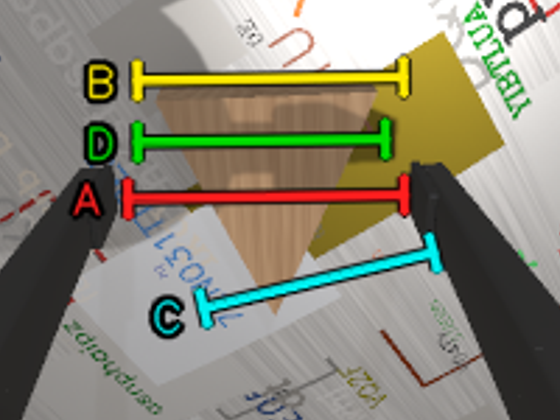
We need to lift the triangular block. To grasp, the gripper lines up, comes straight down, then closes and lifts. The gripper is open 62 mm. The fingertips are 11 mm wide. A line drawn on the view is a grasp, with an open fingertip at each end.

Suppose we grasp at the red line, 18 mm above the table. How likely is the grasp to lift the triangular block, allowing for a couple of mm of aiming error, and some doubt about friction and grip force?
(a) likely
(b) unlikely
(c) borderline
b
